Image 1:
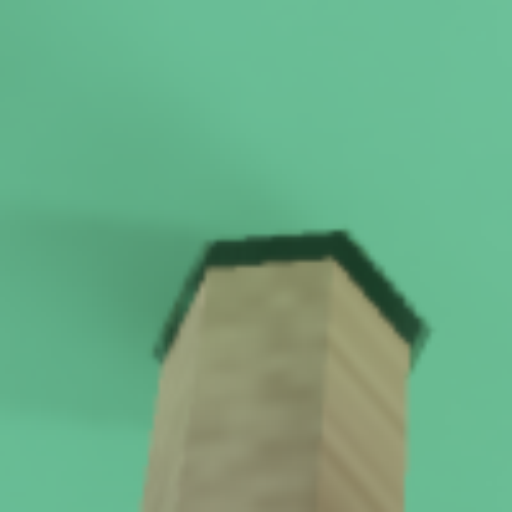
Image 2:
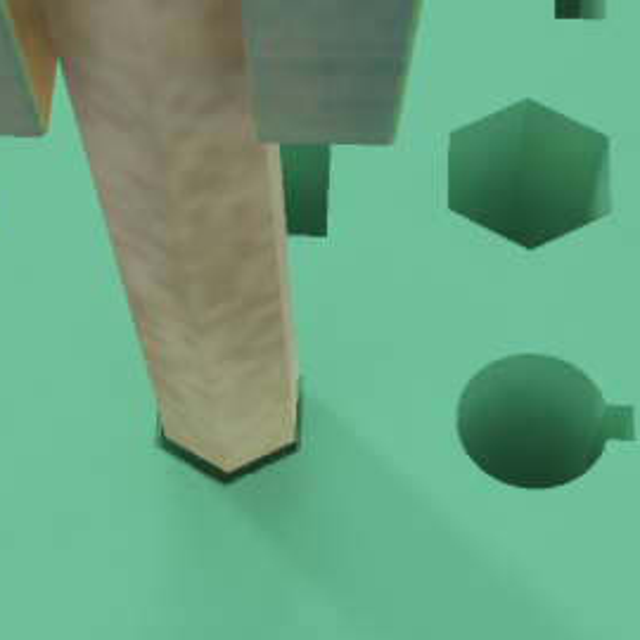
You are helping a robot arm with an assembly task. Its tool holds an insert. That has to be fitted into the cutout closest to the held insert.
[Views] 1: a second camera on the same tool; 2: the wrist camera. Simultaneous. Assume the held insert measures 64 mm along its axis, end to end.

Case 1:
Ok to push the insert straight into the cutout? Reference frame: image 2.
Yes. It's lined up and straight, so guide it straight in.
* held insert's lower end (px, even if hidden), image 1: (285, 347)
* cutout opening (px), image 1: (291, 341)
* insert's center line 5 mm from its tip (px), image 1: (278, 429)
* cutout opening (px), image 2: (229, 412)
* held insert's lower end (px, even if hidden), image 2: (233, 410)
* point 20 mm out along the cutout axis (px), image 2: (197, 238)
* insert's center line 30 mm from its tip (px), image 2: (180, 113)
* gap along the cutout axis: 0.2 mm
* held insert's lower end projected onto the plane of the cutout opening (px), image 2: (233, 412)
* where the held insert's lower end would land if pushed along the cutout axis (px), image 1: (286, 345)
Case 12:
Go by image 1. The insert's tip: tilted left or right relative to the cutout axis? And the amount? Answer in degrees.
0°
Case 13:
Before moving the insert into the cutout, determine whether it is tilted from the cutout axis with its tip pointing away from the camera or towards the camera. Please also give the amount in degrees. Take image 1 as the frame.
0°
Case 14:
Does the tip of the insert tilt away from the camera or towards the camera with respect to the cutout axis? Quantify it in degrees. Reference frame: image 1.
0°
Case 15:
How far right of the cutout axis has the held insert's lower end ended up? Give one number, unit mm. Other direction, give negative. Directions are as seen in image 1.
-0.2
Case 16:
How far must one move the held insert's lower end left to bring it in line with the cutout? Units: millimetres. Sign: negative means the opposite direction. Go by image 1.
-0.2
